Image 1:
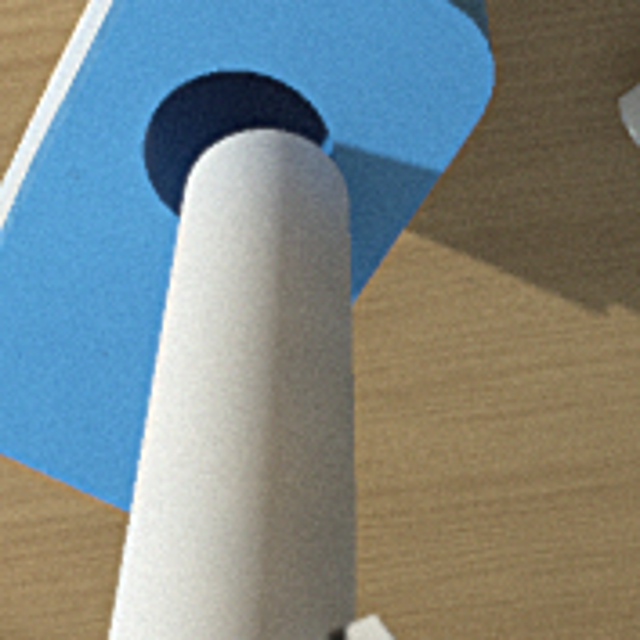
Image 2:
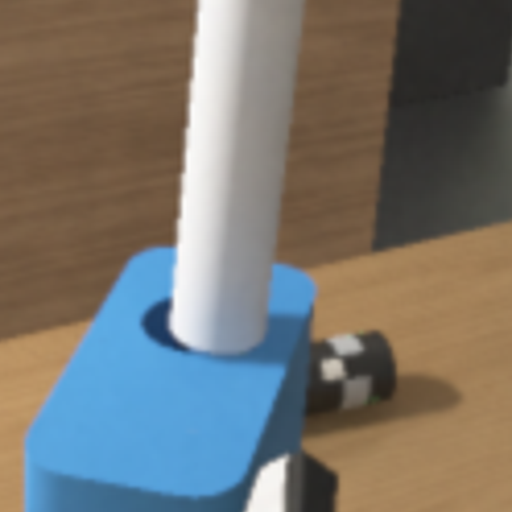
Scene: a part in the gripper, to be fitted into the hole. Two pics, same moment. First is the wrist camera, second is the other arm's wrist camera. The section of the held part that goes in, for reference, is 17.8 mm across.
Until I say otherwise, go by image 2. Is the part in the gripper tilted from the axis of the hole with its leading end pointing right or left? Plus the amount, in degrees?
2.1 degrees left
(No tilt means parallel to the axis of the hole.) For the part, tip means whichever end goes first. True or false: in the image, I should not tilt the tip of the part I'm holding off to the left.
True
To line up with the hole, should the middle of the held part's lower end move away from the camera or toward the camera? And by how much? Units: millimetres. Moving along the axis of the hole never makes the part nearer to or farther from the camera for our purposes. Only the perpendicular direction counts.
4 mm away
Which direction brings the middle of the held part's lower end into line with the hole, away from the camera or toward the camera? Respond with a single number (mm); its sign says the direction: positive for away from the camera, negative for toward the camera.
4
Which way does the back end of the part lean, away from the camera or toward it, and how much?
Away from the camera, 2.3 degrees.
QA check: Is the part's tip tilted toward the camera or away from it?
The tip is tilted 2.3° toward the camera.
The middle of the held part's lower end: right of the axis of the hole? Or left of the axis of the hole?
Right
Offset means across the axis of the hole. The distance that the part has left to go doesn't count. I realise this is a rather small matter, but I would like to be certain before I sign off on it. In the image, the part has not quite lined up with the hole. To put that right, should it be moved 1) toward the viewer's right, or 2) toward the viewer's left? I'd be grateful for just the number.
2
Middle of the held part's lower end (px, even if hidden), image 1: (267, 199)
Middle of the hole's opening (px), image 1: (238, 156)
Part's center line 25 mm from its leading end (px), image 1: (259, 313)
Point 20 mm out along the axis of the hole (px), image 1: (219, 246)
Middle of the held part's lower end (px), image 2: (217, 333)
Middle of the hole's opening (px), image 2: (195, 323)
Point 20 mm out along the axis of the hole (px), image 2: (200, 232)
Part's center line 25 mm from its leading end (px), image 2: (230, 215)
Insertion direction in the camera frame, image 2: [-0.10, 0.87, 0.49]
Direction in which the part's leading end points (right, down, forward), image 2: [-0.13, 0.88, 0.45]
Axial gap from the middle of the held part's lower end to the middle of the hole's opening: 1 mm
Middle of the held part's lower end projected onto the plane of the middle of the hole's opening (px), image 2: (217, 335)
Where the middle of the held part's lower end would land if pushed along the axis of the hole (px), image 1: (267, 197)
